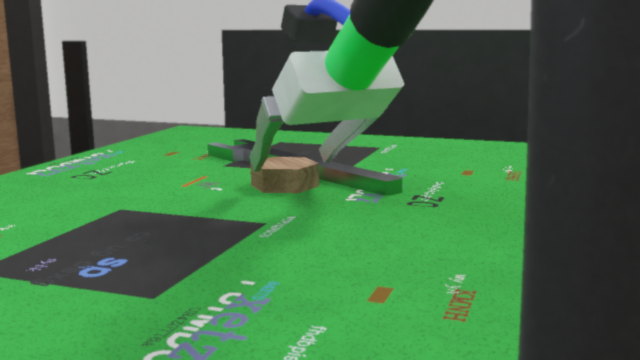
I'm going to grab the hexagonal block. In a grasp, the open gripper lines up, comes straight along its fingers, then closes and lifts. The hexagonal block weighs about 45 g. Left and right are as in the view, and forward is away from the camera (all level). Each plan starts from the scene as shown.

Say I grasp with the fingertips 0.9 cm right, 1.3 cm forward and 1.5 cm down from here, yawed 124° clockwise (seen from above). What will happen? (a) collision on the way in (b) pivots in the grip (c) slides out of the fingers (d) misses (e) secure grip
e

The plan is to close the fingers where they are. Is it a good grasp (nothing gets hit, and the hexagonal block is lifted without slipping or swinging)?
No

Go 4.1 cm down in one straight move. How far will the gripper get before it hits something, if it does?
About 2.3 cm

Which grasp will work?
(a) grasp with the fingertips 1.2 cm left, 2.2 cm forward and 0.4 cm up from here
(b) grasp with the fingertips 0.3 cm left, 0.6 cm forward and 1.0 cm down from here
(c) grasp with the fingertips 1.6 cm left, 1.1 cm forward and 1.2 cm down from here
(b)

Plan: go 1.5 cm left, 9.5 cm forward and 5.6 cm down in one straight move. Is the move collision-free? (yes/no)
no

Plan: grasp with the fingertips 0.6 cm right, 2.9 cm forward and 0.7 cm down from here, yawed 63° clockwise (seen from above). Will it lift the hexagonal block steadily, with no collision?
Yes.
